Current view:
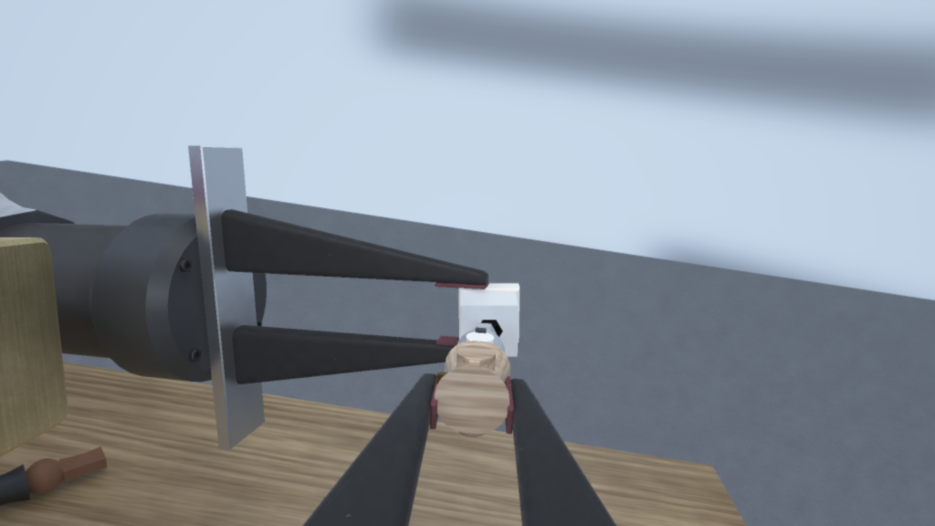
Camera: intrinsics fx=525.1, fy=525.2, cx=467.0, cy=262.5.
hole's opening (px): [489, 331]

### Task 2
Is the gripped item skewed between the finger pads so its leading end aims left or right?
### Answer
right
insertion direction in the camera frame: [0.03, -0.19, 0.98]

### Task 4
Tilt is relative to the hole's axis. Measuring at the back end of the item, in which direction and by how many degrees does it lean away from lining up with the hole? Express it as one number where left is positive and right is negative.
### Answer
+3.2°
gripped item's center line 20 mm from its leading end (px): [479, 357]
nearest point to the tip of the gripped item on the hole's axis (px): [489, 333]

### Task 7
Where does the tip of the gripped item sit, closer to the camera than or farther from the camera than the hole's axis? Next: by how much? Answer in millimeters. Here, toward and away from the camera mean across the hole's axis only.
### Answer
0.1 mm farther
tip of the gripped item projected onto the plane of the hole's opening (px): [483, 331]
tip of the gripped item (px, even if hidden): [483, 333]
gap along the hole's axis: 2.6 mm
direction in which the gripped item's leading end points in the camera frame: [0.09, -0.20, 0.98]
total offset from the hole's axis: 1.8 mm
